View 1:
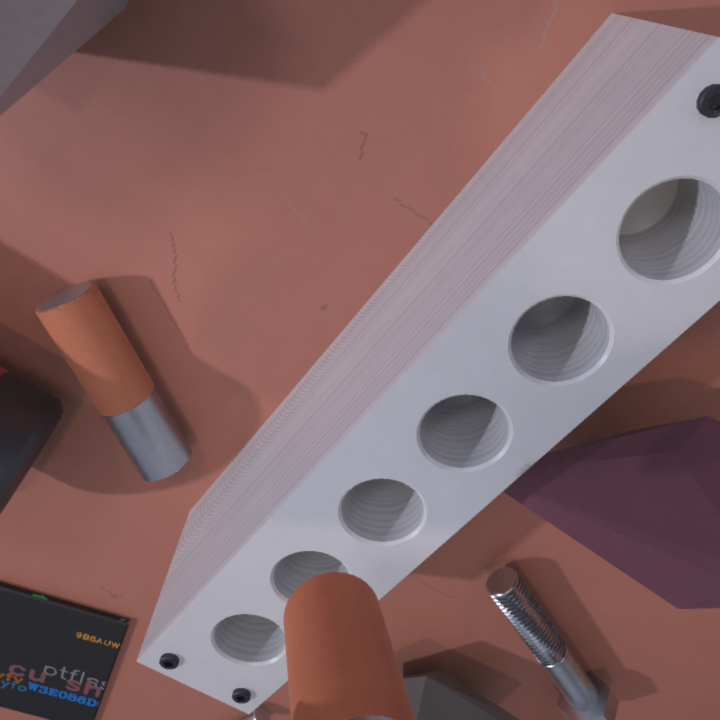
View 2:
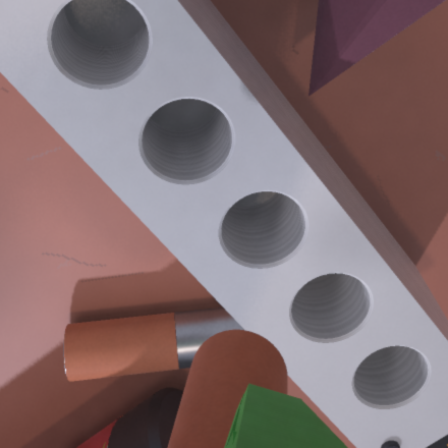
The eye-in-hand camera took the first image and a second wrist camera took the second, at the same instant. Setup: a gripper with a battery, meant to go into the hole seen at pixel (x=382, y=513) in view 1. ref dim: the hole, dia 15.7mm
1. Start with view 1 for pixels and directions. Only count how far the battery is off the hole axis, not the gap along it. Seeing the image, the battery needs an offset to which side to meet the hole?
The right

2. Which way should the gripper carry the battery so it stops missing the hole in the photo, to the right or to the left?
It should carry it to the right.

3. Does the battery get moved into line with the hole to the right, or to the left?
right

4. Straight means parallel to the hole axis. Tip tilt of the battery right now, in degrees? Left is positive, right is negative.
+10°

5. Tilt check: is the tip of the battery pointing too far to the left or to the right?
left

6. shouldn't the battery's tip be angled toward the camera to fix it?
yes

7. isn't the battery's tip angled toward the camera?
no

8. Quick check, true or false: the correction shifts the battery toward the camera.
False

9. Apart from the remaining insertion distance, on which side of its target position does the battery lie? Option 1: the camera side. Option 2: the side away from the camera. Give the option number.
1
